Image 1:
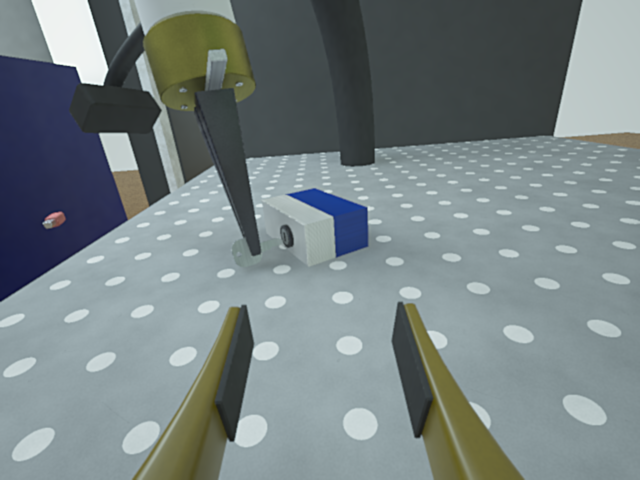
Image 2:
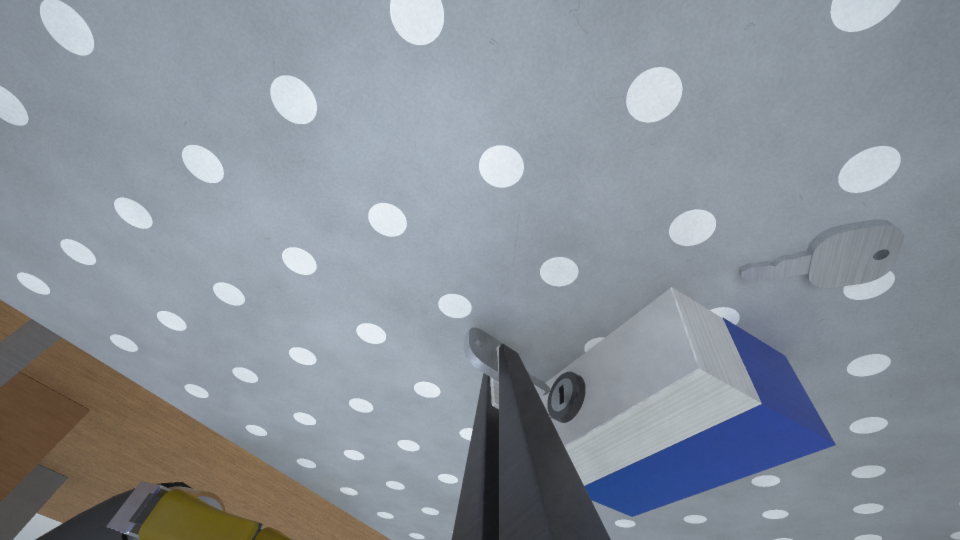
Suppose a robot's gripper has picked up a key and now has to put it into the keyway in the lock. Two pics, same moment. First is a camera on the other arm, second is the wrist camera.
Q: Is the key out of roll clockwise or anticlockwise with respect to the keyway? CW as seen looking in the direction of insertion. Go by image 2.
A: Anticlockwise

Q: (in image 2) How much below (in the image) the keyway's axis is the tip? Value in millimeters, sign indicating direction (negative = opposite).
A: +1.0

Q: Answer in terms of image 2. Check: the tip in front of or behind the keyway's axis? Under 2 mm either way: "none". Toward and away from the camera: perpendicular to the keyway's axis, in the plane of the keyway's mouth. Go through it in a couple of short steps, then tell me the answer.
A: Image 2: tip at (548, 390), keyway at (561, 394)
Image 1: tip at (282, 241), keyway at (284, 236)
Let g be the gap along the axis, d the offset away from image 2's camera, and s the offset downward in image 2
s ≈ 1.0 mm
In image 2 it looks 5.6 mm out along the axis: 0.86 g + 0.52 d = 5.6
In image 1 it looks 3.0 mm across the axis (down is positive): 0.9 d - 0.43 s = 3.0
Solving: g = 4.2 mm, d = 3.8 mm
Answer: Behind

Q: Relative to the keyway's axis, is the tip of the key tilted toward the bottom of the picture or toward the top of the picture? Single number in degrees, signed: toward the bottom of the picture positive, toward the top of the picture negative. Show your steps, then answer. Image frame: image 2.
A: Tip at (548, 390)
30 mm back along its center line: (490, 355)
If it were straight, that would be at (486, 361)
The difference has a component of 7.3 px toward the top of the picture
At about 2.57 px/mm, that's 7.3 / 2.57 = 2.8 mm
Its back end leans asin(2.8 / 30) = 5° that way, so its tip points toward the bottom of the picture
Answer: +5
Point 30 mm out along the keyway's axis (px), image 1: (251, 246)
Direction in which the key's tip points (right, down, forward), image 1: [0.90, -0.28, 0.35]
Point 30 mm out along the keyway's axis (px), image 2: (499, 364)
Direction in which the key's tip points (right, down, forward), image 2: [0.80, 0.55, 0.26]
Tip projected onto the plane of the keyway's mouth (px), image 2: (556, 394)
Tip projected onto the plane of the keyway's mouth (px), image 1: (286, 239)

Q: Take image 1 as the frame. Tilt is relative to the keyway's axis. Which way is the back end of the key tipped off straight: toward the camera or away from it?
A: The back end is tipped away from the camera.

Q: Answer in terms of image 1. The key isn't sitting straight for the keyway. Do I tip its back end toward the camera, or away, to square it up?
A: Toward
